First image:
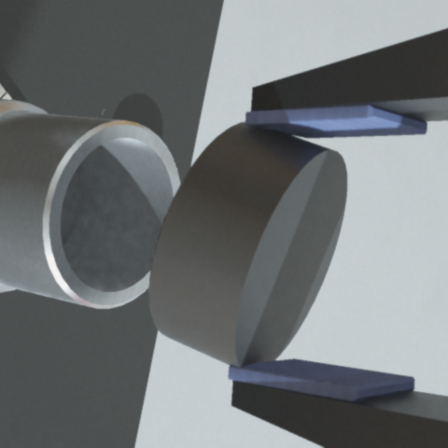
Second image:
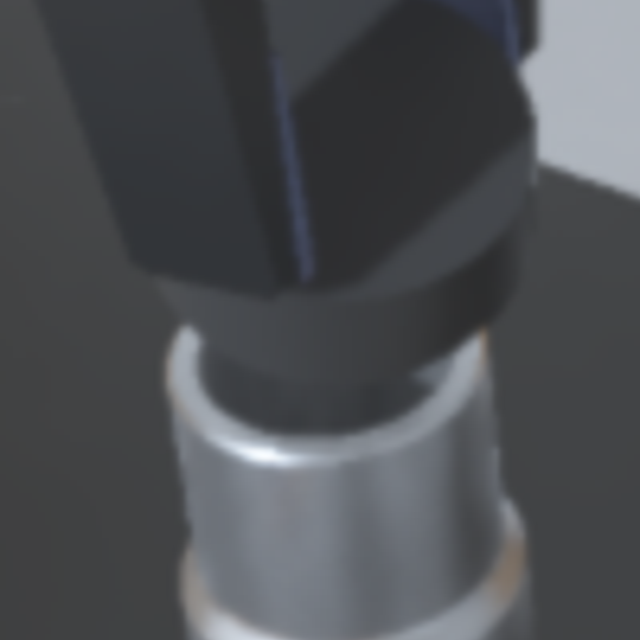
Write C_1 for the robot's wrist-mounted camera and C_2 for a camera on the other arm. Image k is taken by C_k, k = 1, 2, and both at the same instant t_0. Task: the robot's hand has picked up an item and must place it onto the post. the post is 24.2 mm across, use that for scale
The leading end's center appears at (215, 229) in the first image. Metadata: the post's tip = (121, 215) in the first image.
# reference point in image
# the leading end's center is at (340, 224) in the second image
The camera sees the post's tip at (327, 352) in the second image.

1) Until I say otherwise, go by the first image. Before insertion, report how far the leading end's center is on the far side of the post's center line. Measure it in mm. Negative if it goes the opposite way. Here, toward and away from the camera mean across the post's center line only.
2.7
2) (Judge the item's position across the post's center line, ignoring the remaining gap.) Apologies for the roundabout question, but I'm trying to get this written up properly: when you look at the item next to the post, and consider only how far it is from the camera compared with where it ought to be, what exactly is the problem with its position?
It's too far from the camera
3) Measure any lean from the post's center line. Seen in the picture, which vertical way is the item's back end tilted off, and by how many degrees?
Down, 11.5°
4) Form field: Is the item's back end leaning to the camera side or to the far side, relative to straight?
The back end leans 14.1° to the far side.
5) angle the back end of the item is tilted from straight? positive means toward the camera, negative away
-14.1°
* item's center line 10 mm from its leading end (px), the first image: (286, 258)
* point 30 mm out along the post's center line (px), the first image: (318, 247)
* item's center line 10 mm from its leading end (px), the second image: (339, 145)
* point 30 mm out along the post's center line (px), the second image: (284, 30)
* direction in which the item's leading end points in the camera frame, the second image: [-0.12, 0.55, 0.82]
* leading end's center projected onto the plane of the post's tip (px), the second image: (357, 361)
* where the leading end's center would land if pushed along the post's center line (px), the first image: (135, 216)
